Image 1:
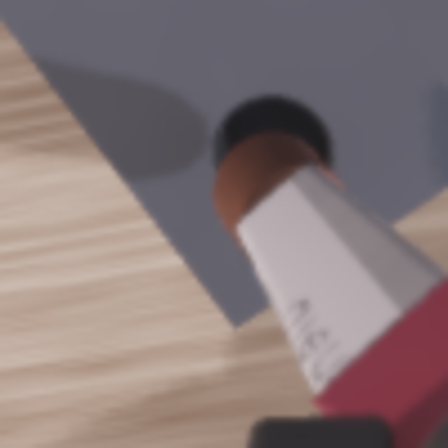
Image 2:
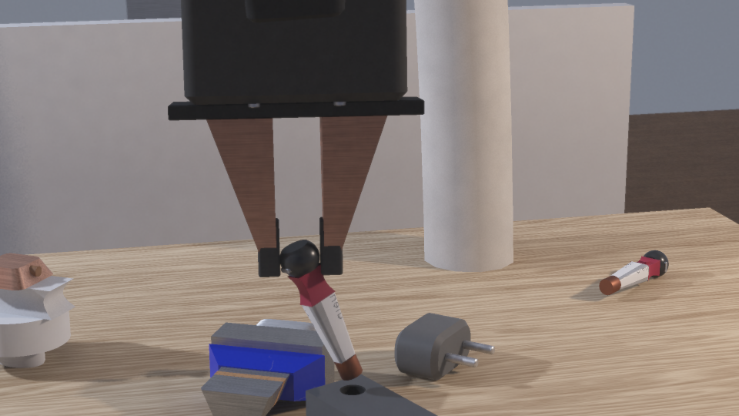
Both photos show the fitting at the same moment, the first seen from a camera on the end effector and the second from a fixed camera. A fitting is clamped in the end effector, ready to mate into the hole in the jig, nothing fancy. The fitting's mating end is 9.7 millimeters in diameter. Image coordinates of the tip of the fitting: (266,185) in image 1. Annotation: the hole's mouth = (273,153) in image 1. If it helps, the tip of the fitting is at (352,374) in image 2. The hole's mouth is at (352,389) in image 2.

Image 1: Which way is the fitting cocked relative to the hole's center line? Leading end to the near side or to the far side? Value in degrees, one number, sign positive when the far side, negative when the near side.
+7
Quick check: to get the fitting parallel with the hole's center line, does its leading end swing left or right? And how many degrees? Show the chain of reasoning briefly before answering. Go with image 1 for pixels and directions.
Leading end at (266,185)
30 mm back along its center line: (385,335)
If it were straight, that would be at (227,358)
The difference has a component of 150.3 px right
At about 14.07 px/mm, that's 150.3 / 14.07 = 10.7 mm
Its rear end leans asin(10.7 / 30) = 21° that way, so its leading end points left
So: 21° right
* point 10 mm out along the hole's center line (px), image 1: (262,200)
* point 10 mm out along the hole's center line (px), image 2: (352,368)
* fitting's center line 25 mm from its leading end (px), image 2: (329,324)
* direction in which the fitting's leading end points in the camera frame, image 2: [0.38, 0.88, 0.28]
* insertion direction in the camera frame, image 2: [0.01, 0.96, 0.27]
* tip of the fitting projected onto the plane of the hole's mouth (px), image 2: (352,390)
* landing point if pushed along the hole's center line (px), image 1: (273,153)
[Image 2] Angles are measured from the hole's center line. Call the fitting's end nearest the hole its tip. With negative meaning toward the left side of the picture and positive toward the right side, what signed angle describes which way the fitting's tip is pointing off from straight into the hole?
+22°
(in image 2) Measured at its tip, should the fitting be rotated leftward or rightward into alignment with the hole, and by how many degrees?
Leftward, 22°
